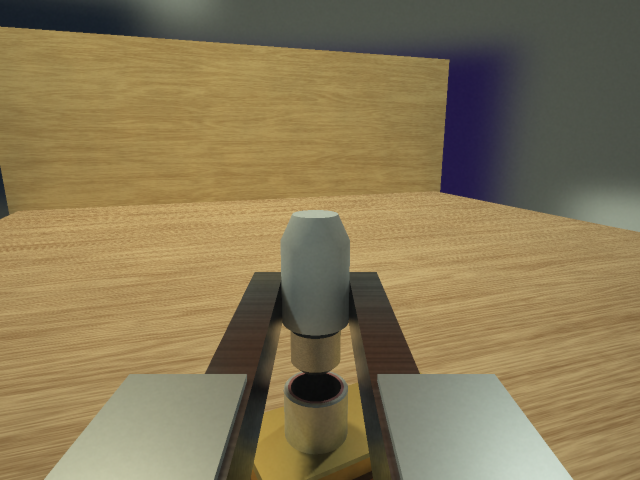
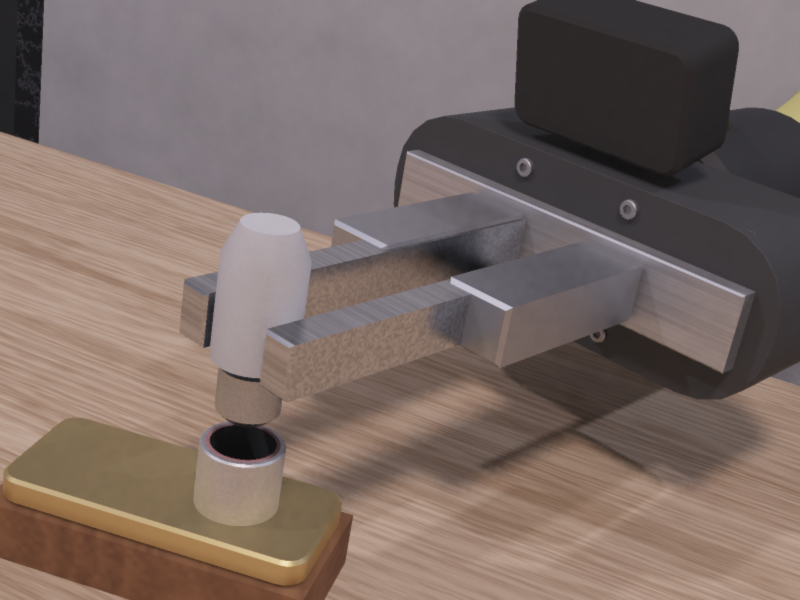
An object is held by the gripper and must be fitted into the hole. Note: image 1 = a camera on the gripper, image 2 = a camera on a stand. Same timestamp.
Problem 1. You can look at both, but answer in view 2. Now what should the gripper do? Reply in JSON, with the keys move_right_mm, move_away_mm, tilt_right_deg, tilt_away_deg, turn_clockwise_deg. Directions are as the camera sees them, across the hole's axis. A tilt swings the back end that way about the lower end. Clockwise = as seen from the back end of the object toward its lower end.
{"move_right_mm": 0.0, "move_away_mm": 0.1, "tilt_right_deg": 0, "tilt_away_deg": 0, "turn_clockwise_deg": 0}
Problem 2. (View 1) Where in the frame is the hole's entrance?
(315, 386)
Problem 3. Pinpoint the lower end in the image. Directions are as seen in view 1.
(315, 365)
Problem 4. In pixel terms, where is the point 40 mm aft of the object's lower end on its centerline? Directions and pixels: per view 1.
(315, 227)
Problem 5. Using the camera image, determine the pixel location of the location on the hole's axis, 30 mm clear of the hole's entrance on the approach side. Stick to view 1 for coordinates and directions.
(315, 287)
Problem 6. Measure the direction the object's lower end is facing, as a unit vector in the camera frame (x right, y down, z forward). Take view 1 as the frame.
[0.00, 0.97, 0.24]
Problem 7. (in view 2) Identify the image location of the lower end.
(246, 415)
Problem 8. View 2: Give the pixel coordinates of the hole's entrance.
(243, 442)
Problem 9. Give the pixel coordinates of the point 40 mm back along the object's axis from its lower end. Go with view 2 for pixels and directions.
(268, 240)
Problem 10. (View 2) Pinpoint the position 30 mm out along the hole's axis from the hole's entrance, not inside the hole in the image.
(258, 315)
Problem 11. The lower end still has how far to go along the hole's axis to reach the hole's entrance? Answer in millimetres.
7 mm
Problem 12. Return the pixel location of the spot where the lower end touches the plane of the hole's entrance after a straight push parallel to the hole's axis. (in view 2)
(243, 442)
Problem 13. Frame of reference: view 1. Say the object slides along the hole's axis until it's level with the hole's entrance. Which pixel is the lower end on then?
(315, 386)
